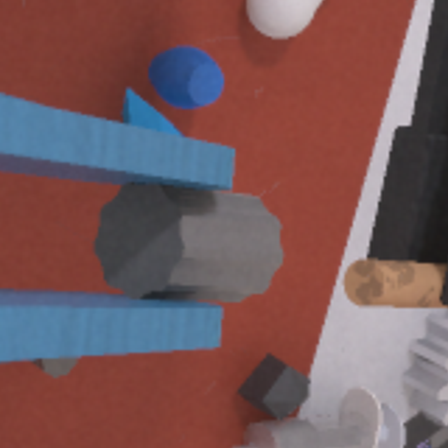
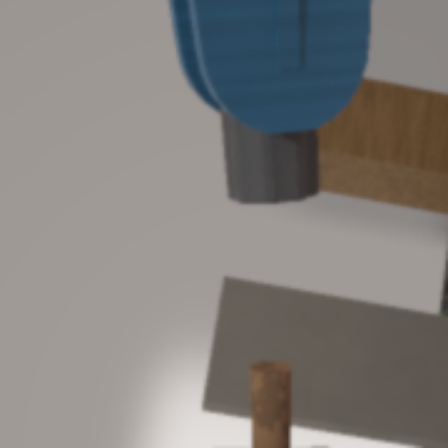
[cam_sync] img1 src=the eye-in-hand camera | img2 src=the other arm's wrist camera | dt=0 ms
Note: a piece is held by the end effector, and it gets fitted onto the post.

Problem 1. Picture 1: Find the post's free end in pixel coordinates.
[363, 282]
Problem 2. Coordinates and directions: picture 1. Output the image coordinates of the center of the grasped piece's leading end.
[240, 247]
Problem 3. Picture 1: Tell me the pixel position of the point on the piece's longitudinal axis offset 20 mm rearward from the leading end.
[141, 239]
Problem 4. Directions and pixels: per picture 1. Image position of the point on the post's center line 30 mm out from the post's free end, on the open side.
[233, 276]
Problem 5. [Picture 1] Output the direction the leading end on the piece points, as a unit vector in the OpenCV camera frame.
[0.65, 0.06, 0.75]
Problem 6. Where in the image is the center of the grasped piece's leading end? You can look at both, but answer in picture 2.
[274, 195]
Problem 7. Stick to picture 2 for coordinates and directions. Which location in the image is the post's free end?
[270, 367]
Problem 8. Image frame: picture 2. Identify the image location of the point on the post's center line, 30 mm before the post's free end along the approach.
[269, 185]
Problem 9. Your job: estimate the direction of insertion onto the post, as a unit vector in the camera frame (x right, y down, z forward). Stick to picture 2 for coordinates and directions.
[0.01, 0.91, 0.42]
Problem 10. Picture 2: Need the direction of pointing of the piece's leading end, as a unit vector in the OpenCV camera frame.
[0.07, 0.90, 0.44]
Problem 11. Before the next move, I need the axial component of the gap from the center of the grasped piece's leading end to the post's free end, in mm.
29 mm
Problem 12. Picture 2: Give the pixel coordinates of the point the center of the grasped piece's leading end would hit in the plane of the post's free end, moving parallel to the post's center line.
[275, 375]
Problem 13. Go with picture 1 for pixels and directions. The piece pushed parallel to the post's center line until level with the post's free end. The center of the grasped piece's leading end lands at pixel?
[365, 257]
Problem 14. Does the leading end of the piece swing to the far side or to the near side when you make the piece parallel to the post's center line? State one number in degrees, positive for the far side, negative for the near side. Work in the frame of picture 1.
-4
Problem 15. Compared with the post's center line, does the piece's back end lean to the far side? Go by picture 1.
No
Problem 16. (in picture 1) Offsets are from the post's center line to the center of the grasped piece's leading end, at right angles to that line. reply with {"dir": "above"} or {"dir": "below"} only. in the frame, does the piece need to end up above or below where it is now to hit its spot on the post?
{"dir": "below"}
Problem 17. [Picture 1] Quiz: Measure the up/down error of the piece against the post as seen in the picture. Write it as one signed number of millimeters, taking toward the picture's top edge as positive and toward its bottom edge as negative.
+4 mm
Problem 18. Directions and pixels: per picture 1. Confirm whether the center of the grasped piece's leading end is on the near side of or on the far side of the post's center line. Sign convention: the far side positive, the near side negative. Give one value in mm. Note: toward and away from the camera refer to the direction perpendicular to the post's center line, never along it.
0
